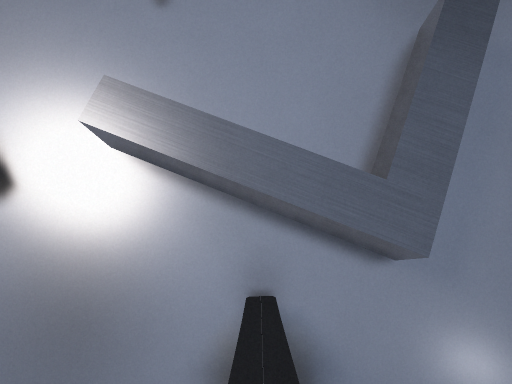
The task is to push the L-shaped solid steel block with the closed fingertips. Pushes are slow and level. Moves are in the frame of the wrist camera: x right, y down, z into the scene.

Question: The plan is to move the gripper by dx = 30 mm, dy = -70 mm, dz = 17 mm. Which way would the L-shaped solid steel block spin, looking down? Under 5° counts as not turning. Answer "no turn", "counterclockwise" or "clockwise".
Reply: no turn

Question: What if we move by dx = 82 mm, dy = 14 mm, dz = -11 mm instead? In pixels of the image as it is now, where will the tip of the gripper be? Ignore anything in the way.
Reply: (450, 340)
